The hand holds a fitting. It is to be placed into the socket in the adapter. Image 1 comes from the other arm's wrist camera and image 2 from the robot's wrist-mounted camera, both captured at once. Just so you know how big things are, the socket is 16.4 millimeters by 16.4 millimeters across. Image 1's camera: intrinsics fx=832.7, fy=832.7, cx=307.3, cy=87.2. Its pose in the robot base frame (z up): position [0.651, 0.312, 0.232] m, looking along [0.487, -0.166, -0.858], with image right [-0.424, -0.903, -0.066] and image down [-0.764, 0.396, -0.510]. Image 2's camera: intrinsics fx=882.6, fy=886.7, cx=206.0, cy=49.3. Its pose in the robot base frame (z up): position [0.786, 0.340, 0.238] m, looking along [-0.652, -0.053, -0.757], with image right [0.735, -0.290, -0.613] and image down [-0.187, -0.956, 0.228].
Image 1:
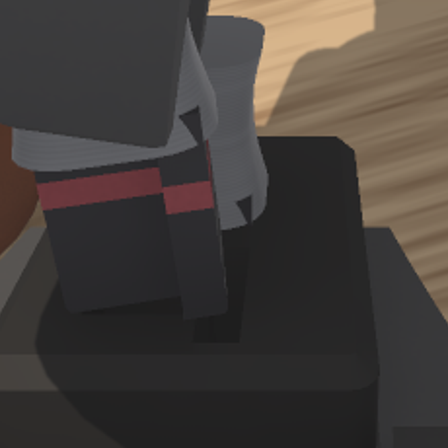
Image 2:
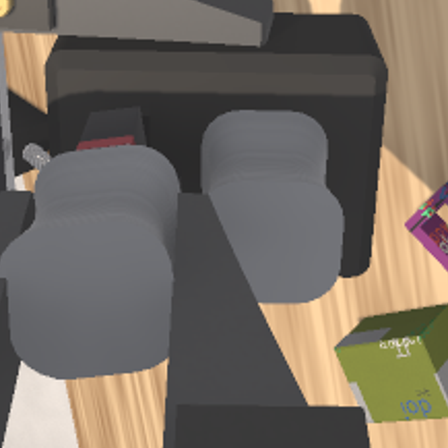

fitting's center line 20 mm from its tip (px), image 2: (109, 219)
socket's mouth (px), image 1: (167, 291)
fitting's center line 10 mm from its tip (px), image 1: (133, 198)
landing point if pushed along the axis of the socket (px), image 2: (125, 152)
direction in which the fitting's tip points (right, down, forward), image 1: [0.09, 0.92, 0.37]
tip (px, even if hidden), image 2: (124, 156)
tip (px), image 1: (149, 281)
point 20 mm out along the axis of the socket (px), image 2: (109, 237)
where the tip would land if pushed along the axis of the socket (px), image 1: (149, 291)
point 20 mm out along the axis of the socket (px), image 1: (154, 120)
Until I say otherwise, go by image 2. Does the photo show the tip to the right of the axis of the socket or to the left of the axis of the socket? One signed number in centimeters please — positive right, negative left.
-0.04
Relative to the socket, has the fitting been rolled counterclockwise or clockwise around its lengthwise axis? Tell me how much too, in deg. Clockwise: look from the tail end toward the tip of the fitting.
counterclockwise, 8°
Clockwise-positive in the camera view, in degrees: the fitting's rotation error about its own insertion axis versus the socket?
-8°
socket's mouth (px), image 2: (125, 163)
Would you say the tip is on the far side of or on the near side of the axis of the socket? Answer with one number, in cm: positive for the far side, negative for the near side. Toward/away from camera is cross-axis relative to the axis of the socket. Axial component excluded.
-0.19
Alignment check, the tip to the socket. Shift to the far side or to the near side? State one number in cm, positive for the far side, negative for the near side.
0.19
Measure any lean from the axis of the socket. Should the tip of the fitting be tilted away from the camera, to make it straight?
No
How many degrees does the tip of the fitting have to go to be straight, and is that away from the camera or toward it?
5°, toward the camera
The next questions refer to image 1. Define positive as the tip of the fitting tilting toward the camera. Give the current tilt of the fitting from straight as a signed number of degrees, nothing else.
2
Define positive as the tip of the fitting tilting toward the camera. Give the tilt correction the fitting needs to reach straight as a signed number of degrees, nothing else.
-2
